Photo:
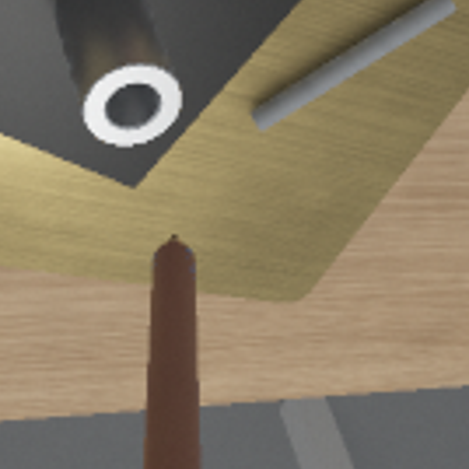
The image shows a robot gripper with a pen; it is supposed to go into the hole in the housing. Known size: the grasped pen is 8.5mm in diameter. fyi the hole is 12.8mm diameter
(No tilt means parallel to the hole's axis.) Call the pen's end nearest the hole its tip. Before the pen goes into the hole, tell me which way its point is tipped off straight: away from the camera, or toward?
Away

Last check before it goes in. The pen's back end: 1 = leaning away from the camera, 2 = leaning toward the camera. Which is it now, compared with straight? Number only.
2

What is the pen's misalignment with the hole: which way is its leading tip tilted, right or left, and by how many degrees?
Right, 9 degrees
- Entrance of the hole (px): (133, 107)
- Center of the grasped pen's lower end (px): (174, 236)
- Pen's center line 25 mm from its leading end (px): (173, 296)
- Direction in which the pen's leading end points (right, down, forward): [0.01, -0.54, 0.84]
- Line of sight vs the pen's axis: 27 deg
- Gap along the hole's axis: 43 mm
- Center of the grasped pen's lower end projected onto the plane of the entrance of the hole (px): (130, 104)
